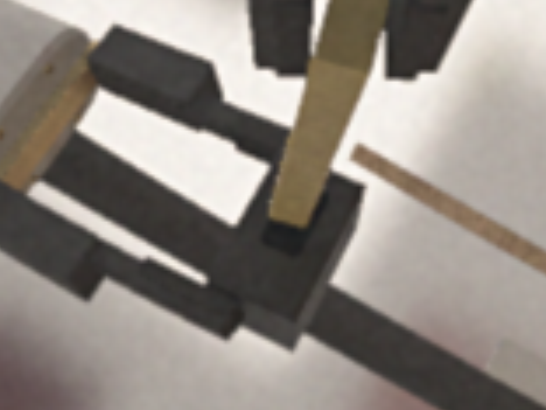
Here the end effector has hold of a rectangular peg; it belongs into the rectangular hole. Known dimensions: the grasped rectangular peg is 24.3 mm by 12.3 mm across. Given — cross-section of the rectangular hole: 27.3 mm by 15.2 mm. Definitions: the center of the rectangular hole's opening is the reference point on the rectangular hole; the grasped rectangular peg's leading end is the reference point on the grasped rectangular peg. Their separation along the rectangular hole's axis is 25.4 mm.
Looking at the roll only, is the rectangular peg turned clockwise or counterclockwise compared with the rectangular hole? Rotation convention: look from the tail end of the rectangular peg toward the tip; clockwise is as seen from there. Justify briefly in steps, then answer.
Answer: Across its tip, its midline runs from (277, 181) to (314, 191)
Matched to the rectangular hole, that would run from (278, 177) to (313, 195)
So it's rolled about 13° counterclockwise
=> counterclockwise

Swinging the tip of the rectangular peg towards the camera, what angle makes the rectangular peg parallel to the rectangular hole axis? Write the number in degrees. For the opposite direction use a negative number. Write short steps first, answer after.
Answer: If it were straight, the rectangular peg would be seen about 24° from end-on
It's seen about 20° from end-on
Its tail end leans 24 - 20 = 4° closer to the camera, so its tip points farther from the camera
=> 4

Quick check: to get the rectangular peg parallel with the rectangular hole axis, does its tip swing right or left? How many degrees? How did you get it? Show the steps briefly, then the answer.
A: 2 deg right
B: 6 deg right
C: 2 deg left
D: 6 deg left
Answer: Tip at (296, 186)
50 mm back along its center line: (317, 124)
If it were straight, that would be at (300, 109)
The difference has a component of 18.2 px right
At about 3.83 px/mm, that's 18.2 / 3.83 = 4.8 mm
Its tail end leans asin(4.8 / 50) = 6° that way, so its tip points left
=> B

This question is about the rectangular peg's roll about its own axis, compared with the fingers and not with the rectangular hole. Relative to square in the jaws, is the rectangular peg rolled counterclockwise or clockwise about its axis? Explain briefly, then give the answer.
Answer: Across its tip, its midline runs from (277, 181) to (314, 191)
Square in the fingers, that would run from (276, 185) to (315, 187)
So it's rolled about 13° clockwise
=> clockwise

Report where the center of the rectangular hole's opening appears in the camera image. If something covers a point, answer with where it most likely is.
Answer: (295, 217)

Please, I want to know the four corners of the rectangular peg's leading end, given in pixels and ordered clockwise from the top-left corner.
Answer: (286, 147), (323, 157), (305, 227), (267, 216)

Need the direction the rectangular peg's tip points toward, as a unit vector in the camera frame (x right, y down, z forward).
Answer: [-0.12, 0.49, 0.86]

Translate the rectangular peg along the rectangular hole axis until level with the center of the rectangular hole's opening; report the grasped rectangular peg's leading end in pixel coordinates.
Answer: (294, 216)
